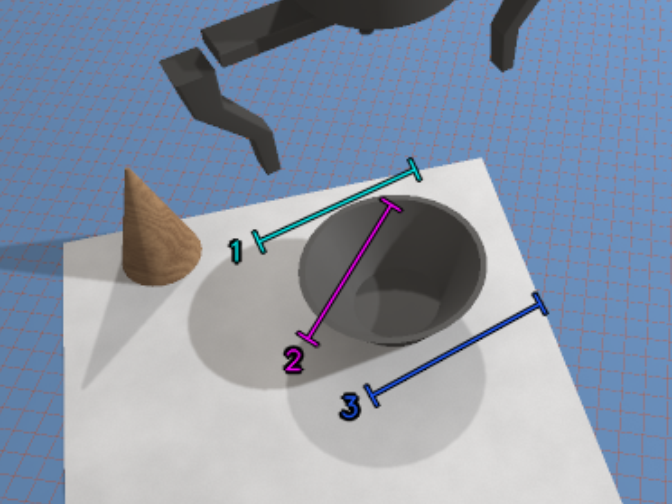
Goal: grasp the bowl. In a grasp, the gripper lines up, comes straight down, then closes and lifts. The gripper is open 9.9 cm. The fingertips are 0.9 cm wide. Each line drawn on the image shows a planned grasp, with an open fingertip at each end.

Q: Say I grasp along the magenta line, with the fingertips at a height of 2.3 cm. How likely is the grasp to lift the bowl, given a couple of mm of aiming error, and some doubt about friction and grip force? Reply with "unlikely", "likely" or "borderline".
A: likely
